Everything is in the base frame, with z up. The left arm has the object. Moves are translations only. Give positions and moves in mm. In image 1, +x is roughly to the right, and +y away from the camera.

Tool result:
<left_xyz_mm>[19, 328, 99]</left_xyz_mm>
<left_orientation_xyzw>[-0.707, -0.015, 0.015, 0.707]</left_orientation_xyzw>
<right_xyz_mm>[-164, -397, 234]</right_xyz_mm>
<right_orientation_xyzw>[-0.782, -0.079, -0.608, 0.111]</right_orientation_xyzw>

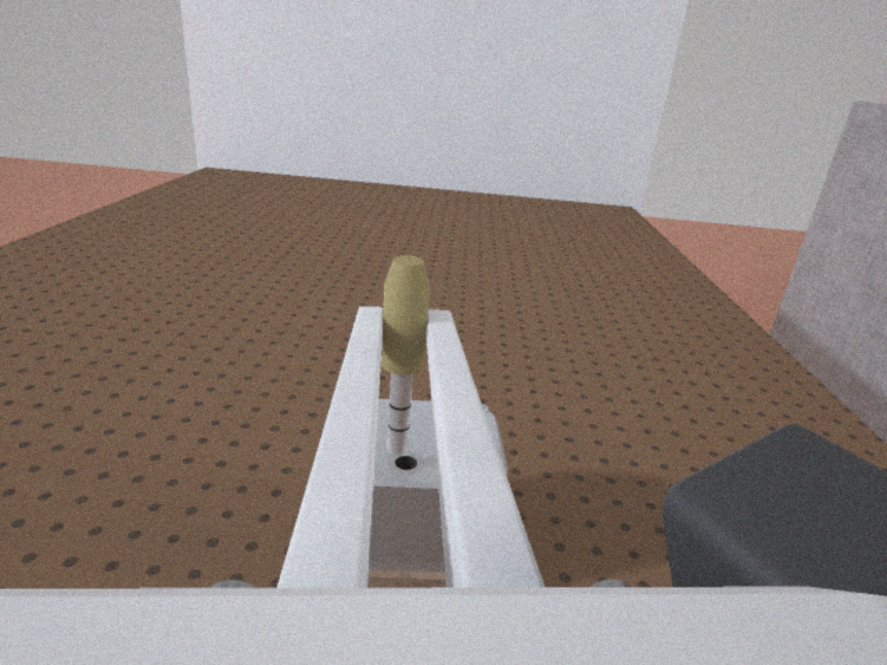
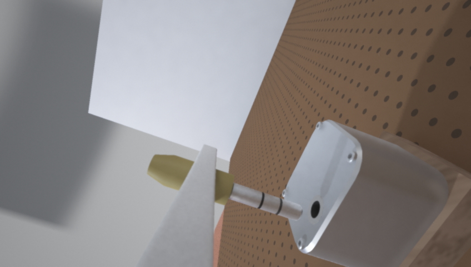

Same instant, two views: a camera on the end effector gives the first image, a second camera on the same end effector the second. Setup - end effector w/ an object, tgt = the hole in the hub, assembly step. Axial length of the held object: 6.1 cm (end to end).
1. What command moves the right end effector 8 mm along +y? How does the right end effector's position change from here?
[0, 8, 0]

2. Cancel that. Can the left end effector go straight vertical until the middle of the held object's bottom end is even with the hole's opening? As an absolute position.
[19, 328, 93]
